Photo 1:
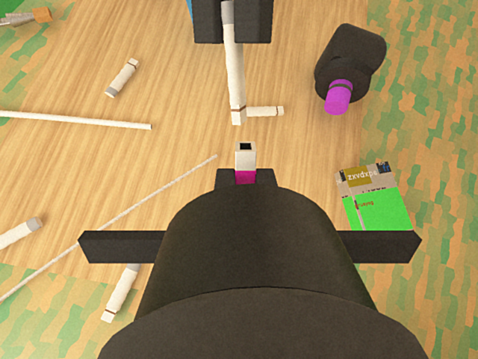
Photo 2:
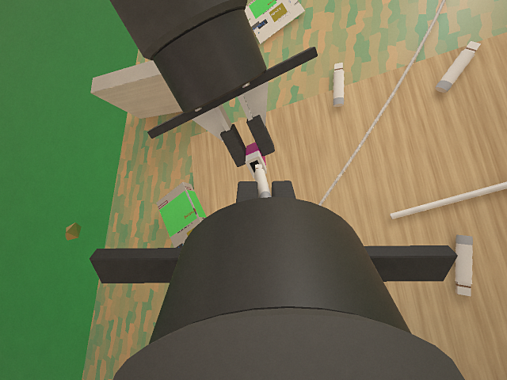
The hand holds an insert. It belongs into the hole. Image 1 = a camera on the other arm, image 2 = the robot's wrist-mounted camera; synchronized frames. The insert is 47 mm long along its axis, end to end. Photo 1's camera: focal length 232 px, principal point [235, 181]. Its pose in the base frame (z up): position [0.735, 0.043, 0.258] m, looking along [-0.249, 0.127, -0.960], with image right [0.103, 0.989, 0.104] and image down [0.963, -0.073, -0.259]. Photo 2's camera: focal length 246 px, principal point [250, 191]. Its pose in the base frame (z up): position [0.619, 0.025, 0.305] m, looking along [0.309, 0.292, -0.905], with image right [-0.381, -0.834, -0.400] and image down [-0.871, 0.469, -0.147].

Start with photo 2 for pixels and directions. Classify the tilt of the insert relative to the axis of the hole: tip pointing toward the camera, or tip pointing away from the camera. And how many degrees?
3° away

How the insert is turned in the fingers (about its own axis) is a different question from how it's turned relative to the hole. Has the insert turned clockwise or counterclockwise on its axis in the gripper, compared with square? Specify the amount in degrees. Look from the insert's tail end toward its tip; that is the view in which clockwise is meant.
0°

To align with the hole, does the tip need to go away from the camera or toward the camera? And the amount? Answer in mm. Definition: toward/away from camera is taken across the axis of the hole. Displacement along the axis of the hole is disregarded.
4.8 mm away

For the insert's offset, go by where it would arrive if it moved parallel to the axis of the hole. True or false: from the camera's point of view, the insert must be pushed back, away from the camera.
True

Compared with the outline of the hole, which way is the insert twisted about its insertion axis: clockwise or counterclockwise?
It's twisted clockwise.

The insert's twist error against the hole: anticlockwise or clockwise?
The twist error is clockwise.

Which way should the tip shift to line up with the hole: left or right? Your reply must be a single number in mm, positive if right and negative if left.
-1.5

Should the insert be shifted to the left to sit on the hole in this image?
Yes

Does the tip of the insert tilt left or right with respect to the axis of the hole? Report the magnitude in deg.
4° left

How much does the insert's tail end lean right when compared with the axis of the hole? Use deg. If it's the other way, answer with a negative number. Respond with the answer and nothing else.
4
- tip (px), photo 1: [239, 122]
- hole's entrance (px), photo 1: [245, 146]
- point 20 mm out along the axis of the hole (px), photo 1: [246, 107]
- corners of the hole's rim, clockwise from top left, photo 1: [240, 143], [250, 143], [251, 149], [240, 149]
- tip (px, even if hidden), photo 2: [258, 170]
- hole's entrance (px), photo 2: [256, 167]
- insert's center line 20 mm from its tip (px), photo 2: [261, 183]
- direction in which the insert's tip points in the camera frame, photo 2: [-0.06, -0.47, 0.88]
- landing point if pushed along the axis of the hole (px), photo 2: [258, 161]
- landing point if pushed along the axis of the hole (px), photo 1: [239, 149]

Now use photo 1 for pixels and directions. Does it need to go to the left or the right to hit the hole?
right

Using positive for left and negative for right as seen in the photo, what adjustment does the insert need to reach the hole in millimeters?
-3.1 mm
